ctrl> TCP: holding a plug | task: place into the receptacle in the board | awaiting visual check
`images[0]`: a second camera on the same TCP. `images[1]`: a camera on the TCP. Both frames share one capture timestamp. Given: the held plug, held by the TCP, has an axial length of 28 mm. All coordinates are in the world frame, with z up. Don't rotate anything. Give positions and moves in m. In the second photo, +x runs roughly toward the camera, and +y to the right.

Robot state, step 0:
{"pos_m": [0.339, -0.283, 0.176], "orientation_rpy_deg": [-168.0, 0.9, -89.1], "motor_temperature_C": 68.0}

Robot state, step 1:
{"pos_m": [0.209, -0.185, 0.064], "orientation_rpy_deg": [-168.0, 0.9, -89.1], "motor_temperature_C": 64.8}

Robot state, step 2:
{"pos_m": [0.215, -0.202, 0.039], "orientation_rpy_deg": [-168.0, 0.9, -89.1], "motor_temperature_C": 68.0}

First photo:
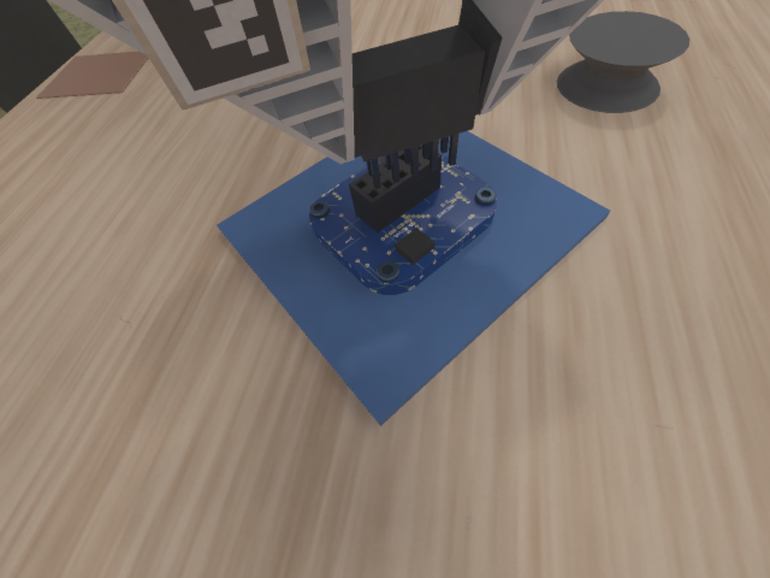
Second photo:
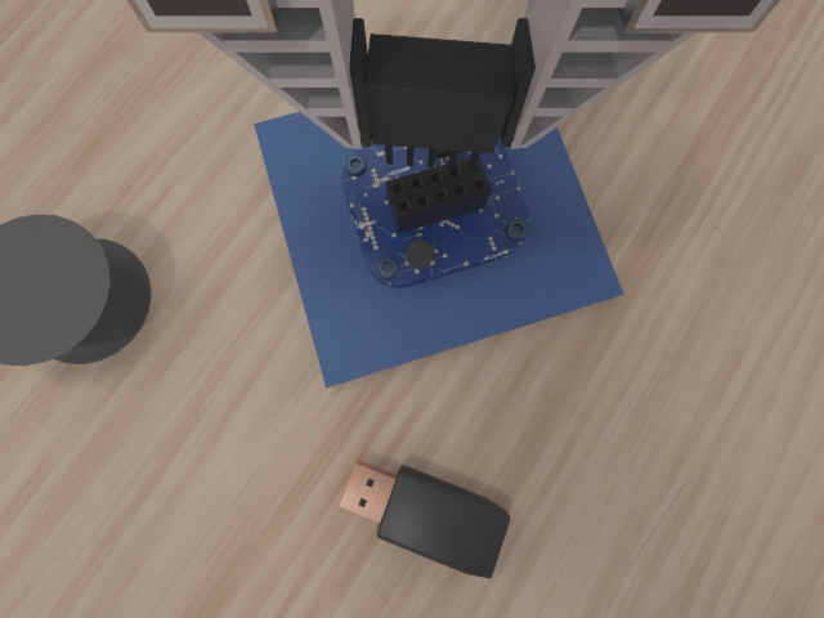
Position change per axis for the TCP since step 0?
[-0.124, 0.081, -0.137]
